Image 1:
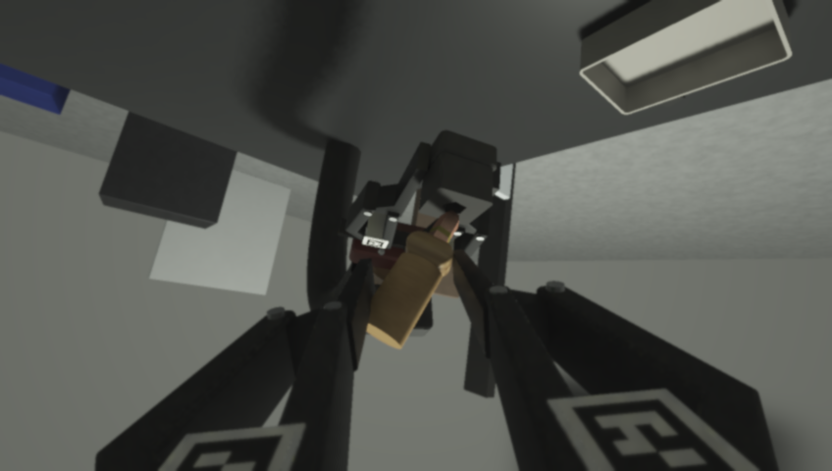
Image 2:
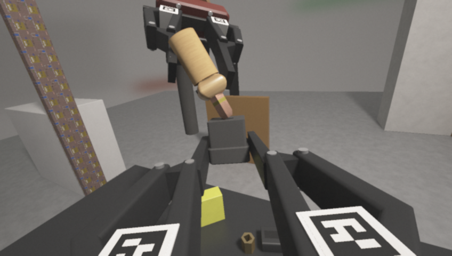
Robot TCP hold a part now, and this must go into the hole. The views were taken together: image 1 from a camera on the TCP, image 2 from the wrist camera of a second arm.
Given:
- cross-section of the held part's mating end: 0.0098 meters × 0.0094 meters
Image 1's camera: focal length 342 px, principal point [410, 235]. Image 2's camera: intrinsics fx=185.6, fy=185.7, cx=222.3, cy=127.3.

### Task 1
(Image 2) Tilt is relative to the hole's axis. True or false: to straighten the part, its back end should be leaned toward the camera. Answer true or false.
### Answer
true
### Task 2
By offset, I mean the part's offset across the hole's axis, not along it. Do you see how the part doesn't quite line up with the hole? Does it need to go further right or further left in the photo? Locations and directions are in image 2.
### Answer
It needs to go further left.
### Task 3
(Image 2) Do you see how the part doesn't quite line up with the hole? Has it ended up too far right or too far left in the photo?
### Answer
It's ended up too far right.
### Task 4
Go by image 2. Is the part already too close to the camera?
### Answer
Yes
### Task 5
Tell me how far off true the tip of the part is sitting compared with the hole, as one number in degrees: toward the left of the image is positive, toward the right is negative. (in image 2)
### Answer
-25°
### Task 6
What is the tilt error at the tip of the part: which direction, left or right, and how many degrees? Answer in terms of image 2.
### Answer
Right, 25°
